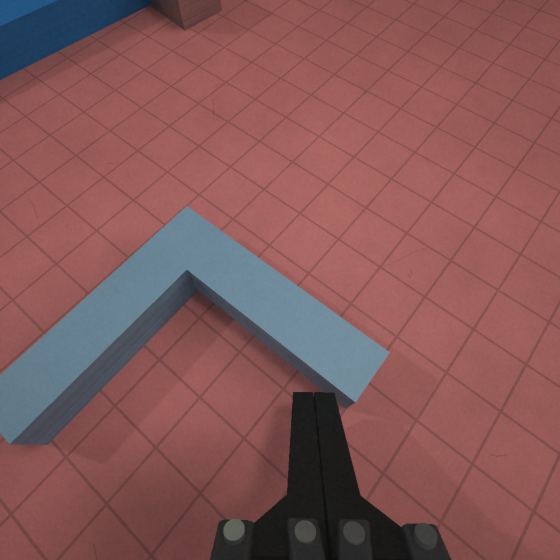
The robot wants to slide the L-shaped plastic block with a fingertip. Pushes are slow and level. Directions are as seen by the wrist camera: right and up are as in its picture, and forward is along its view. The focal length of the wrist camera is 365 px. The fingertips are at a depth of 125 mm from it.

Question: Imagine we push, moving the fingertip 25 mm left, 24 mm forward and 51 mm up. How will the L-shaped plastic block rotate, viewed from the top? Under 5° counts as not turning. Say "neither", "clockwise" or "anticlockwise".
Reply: anticlockwise

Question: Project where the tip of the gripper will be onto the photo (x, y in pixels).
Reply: [245, 268]

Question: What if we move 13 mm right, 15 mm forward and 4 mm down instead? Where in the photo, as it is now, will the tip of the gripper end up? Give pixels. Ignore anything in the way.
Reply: [342, 411]

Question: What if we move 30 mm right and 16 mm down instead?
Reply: [400, 461]
